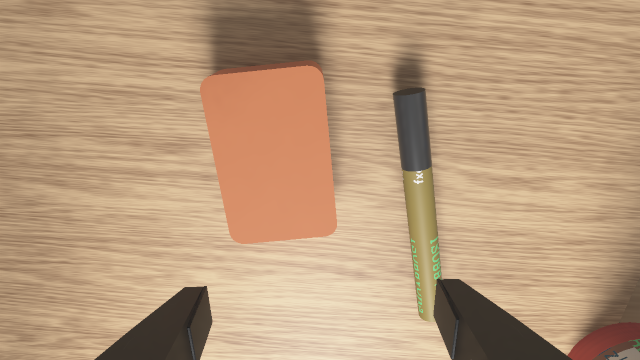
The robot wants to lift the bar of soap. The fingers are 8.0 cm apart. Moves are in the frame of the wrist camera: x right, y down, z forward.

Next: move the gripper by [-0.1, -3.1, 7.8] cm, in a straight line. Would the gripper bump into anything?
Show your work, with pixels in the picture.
Path of the gripper's tip: [322, 300] to [319, 201]
Height above the table: 9.3 cm to 0.9 cm
After 6.7 cm, a finger hits the bar of soap at [243, 230].
Answer: Yes.

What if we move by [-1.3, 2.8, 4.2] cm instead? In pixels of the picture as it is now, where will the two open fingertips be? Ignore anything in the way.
[206, 336] and [379, 331]

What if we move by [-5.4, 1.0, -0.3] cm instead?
[52, 335] and [281, 328]

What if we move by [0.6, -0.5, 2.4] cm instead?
[240, 274] and [433, 269]

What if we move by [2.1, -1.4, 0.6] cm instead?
[270, 262] and [486, 256]

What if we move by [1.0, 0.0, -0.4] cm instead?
[235, 308] and [467, 300]

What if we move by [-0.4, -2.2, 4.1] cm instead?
[226, 228] and [401, 223]

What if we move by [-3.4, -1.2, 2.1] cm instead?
[140, 259] and [337, 253]
